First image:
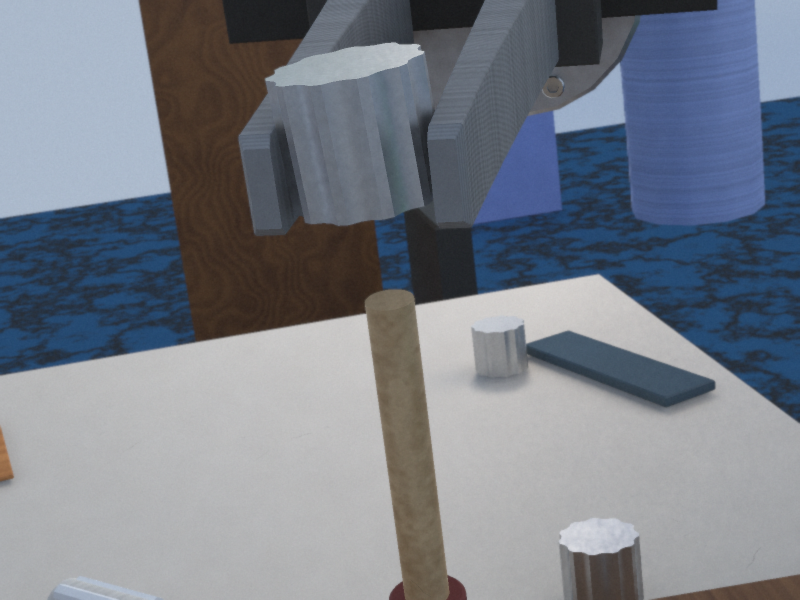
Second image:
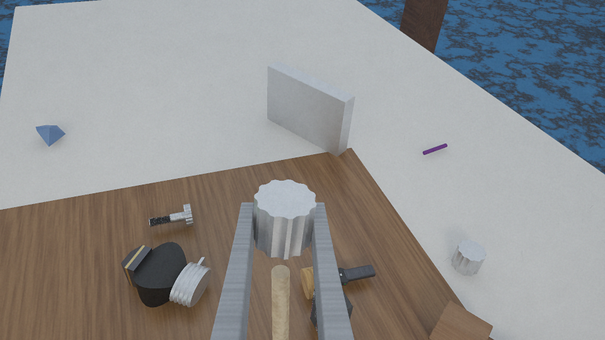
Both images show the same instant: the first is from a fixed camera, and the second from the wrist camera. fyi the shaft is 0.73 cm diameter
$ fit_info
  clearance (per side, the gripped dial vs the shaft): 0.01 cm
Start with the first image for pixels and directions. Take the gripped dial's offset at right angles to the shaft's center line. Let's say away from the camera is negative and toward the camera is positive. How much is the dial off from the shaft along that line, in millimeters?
+1 mm
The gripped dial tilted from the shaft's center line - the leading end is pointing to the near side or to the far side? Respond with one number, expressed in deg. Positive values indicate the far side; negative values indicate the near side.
-3
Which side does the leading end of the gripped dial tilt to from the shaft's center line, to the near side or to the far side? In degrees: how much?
Near side, 3°
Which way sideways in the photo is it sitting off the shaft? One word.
left
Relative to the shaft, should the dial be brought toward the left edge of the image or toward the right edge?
It should be brought toward the right edge.
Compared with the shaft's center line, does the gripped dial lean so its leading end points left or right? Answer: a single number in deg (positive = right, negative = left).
+4
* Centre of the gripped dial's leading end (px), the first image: (371, 197)
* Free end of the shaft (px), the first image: (389, 299)
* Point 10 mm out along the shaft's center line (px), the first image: (381, 237)
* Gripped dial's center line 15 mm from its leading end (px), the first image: (350, 95)
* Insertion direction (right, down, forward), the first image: [0.11, 0.91, 0.41]
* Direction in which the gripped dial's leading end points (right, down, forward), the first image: [0.18, 0.92, 0.36]
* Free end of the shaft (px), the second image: (280, 271)
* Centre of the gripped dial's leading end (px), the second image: (281, 237)
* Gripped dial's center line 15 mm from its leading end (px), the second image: (284, 207)
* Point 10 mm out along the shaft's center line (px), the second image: (280, 253)
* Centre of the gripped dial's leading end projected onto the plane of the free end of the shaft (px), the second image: (281, 269)
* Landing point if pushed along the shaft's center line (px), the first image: (384, 303)
